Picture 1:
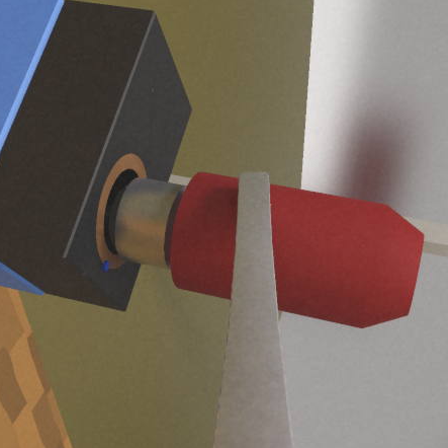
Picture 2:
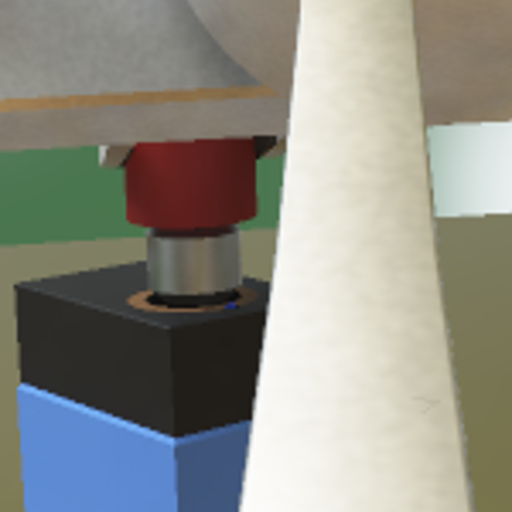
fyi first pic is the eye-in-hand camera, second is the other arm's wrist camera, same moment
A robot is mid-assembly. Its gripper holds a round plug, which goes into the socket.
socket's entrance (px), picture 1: x=123, y=211
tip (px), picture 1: x=122, y=216
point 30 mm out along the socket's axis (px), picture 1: x=277, y=242
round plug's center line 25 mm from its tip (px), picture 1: x=250, y=242
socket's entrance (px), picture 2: x=193, y=297
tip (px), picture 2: x=196, y=298
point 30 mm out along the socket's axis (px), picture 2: x=185, y=122
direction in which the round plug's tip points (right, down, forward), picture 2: [0.03, 0.98, 0.19]
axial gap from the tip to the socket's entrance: 0.2 mm
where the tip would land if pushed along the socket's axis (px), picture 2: x=196, y=298
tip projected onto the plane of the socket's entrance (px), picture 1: x=121, y=216

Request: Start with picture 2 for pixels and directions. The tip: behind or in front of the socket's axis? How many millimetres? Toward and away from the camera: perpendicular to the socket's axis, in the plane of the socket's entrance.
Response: 1.0 mm in front
